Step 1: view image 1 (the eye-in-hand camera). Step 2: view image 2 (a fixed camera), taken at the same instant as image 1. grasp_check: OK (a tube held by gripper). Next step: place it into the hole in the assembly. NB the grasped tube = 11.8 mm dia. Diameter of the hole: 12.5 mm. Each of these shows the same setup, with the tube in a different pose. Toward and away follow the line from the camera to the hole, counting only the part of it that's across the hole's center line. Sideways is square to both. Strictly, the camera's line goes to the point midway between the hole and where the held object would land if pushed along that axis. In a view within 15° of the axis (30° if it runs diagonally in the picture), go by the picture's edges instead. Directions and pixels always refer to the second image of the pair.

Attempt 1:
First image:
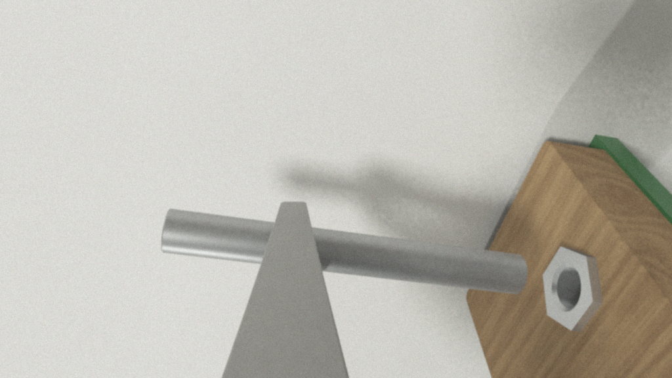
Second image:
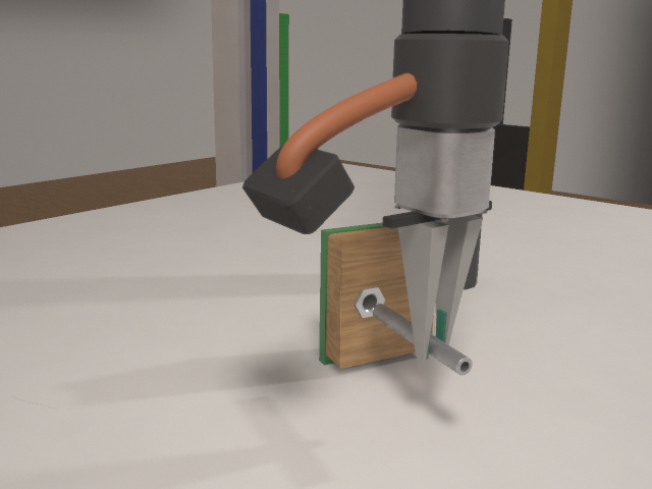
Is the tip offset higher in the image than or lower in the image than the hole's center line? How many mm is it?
2 mm lower
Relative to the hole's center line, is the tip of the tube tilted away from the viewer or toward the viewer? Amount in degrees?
1° away
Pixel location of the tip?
[379, 311]
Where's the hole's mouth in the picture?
[370, 302]

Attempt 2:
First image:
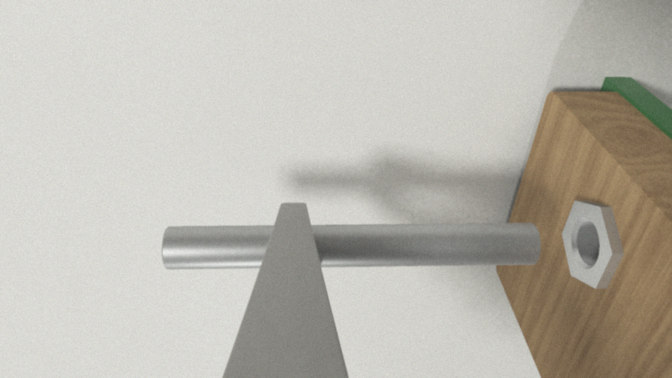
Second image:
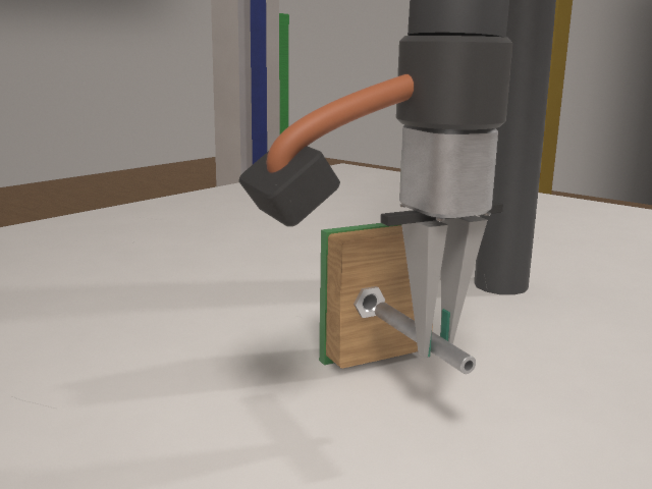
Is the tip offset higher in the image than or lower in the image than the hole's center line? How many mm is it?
0 mm
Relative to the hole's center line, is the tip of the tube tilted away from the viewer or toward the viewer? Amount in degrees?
0°
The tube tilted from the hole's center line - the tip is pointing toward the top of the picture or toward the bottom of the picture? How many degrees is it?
0°
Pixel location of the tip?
[381, 309]
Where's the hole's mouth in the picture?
[370, 302]

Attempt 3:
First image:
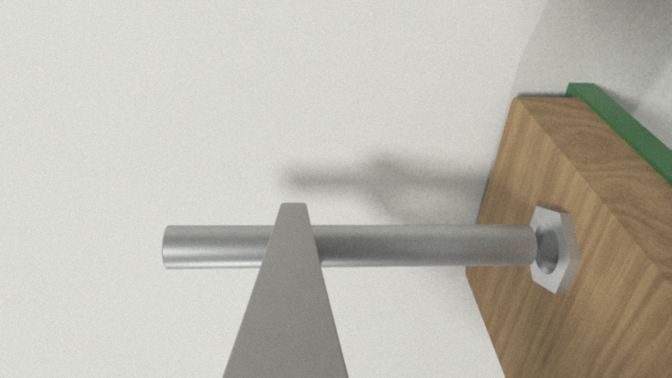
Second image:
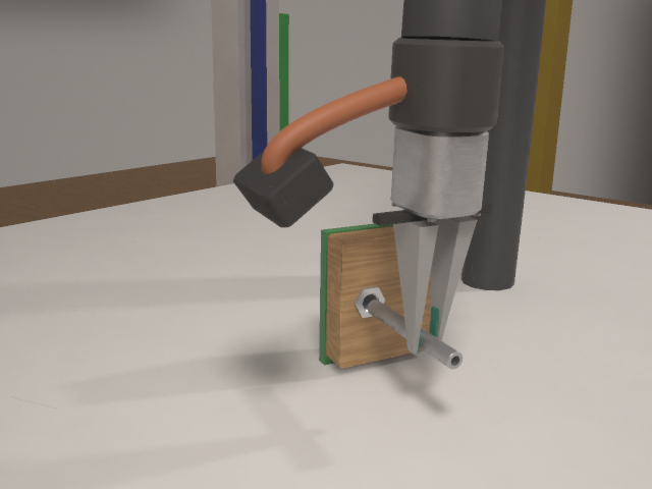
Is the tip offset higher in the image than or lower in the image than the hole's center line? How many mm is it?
1 mm lower
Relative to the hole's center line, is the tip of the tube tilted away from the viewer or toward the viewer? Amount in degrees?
1° away
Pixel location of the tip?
[373, 307]
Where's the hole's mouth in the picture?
[370, 302]
